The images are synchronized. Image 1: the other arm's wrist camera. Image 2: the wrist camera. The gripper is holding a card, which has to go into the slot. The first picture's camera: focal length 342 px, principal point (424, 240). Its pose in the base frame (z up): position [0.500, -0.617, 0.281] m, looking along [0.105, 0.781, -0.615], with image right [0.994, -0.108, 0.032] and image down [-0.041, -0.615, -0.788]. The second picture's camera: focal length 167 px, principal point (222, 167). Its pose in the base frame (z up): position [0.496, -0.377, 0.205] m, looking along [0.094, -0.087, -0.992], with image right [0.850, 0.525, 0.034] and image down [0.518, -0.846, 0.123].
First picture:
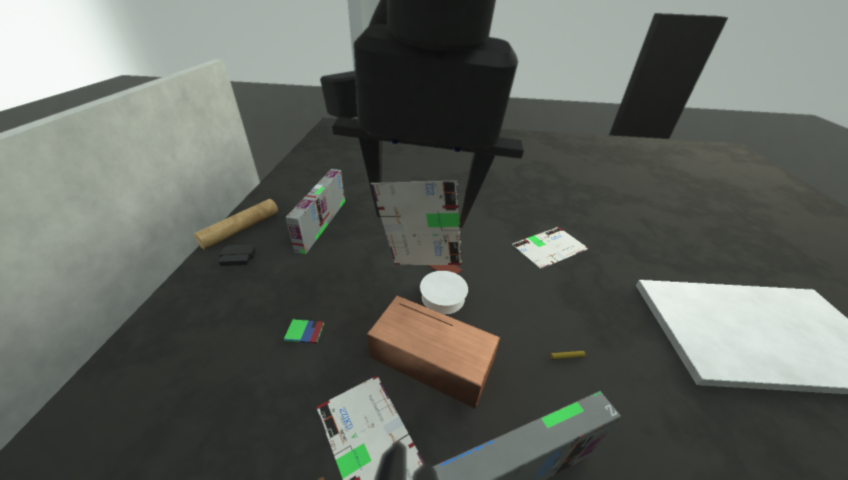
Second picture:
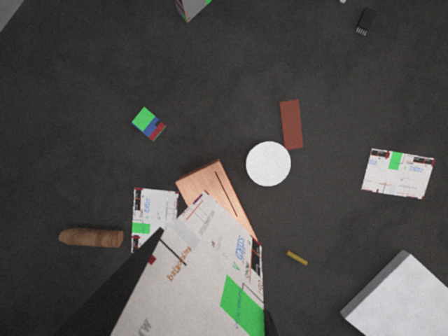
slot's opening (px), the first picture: (425, 314)
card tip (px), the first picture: (427, 264)
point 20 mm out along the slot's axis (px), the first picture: (426, 299)
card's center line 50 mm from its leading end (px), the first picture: (420, 221)
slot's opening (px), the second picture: (226, 194)
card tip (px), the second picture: (232, 217)
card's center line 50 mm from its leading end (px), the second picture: (214, 276)
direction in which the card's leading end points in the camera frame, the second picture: [0.20, -0.18, 0.96]
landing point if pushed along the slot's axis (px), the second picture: (227, 193)
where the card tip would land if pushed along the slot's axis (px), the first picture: (425, 313)
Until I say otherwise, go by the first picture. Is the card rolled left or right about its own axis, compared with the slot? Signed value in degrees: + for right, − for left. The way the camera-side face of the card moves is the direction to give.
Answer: +21
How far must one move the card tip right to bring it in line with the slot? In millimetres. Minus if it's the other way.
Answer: +0.1
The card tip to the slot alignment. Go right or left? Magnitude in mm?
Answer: right, 0.1 mm
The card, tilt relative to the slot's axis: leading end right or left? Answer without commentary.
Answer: right
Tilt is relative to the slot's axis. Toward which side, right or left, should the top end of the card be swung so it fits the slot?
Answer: right
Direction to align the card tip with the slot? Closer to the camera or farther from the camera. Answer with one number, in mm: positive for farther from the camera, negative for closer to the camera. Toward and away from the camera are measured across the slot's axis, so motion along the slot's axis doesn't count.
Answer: -1.4
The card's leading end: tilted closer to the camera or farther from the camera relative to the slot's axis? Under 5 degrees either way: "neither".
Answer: farther
